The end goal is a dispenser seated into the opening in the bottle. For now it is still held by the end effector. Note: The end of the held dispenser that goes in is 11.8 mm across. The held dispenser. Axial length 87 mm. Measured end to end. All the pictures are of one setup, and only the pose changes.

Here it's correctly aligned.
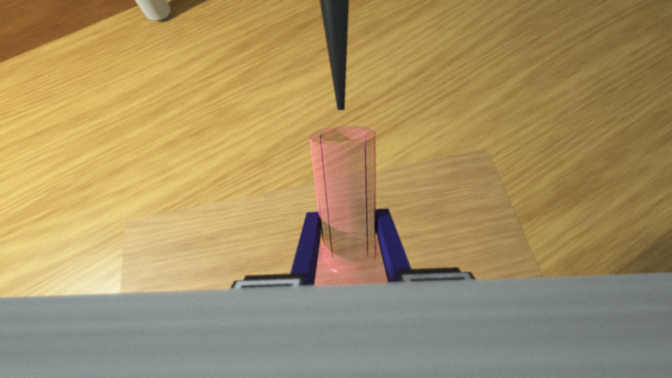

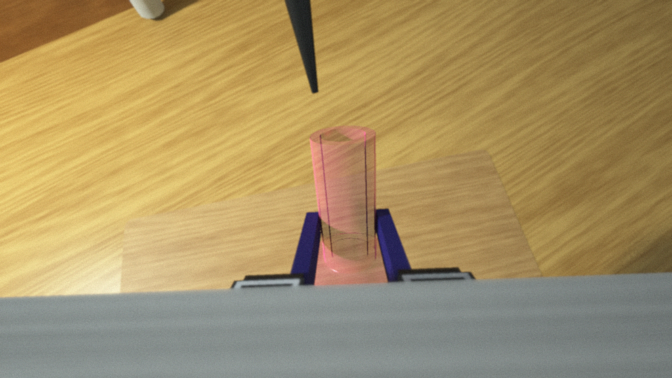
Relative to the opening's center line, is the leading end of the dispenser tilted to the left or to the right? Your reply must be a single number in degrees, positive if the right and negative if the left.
5
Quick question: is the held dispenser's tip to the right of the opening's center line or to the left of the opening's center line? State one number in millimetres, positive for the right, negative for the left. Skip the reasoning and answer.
-7.8
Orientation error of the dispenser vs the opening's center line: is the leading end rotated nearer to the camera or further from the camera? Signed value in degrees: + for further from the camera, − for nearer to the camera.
6

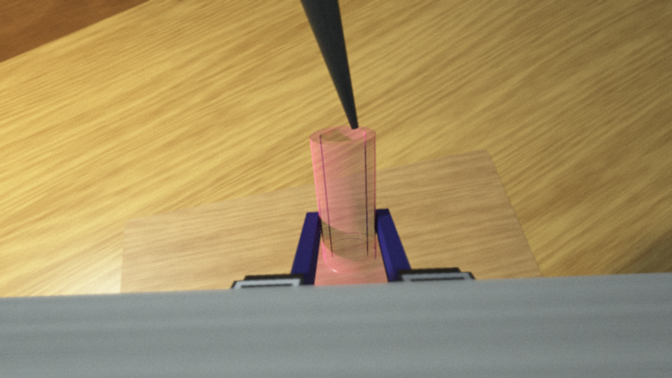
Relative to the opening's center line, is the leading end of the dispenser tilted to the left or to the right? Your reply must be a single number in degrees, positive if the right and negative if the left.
13
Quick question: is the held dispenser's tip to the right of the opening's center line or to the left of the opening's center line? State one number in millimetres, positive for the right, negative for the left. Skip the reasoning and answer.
4.1
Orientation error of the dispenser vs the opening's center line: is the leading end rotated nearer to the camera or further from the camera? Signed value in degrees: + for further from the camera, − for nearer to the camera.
7

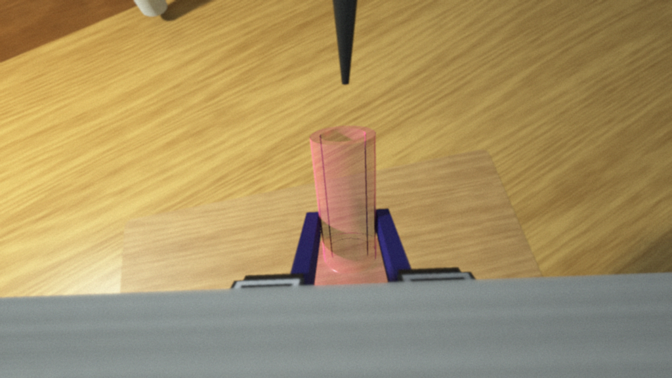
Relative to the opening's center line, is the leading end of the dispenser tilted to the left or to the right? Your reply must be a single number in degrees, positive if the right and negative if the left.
-3
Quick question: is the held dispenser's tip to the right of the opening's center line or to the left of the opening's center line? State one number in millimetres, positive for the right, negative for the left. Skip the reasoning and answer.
1.8
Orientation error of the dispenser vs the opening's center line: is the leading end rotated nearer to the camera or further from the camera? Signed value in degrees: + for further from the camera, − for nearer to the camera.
14

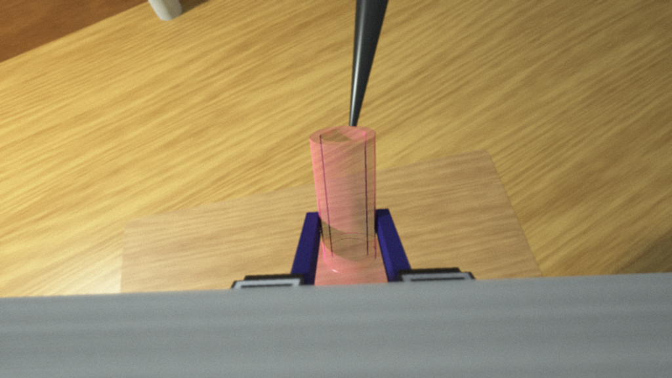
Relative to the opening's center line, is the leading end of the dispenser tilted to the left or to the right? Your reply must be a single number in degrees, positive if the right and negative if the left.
-12
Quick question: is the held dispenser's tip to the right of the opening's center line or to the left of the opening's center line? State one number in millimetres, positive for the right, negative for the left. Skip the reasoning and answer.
3.3
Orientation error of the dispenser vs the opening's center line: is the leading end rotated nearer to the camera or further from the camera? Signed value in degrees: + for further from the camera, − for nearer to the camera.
-18

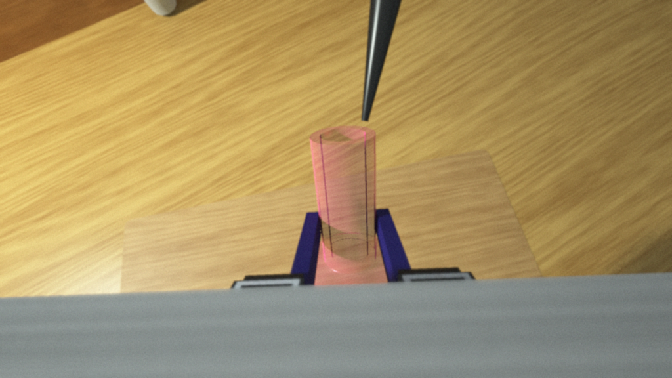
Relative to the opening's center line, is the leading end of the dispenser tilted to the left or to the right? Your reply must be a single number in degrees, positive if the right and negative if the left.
-12
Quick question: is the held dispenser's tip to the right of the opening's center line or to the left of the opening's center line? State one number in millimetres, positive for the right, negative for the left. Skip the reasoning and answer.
7.3
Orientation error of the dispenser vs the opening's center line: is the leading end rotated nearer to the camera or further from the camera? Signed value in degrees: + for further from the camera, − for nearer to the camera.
-11

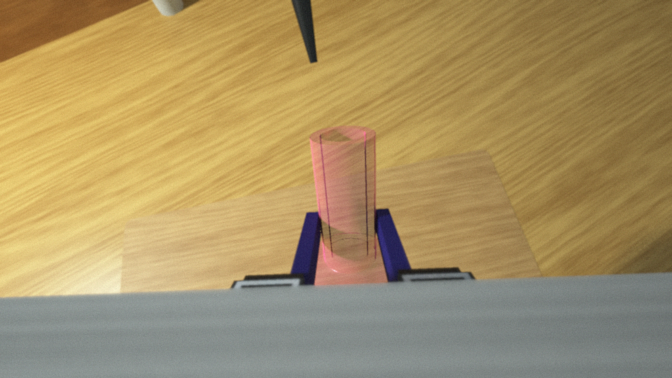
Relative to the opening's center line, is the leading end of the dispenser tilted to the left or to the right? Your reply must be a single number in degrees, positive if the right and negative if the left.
7
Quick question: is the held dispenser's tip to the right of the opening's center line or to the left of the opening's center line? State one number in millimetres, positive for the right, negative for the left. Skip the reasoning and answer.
-7.2
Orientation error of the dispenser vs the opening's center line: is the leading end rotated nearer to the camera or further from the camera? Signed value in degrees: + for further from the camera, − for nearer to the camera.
-2

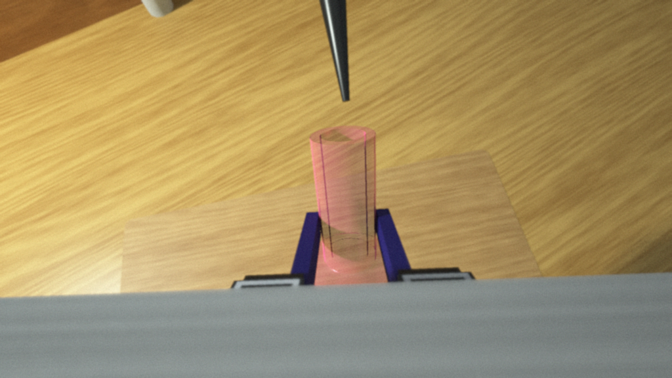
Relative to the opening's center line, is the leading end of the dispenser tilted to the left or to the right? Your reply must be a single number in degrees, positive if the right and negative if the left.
5
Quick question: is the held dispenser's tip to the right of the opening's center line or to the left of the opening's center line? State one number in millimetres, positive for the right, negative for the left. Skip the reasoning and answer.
1.7
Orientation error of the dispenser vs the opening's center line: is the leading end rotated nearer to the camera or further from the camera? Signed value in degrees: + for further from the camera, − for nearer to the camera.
-20
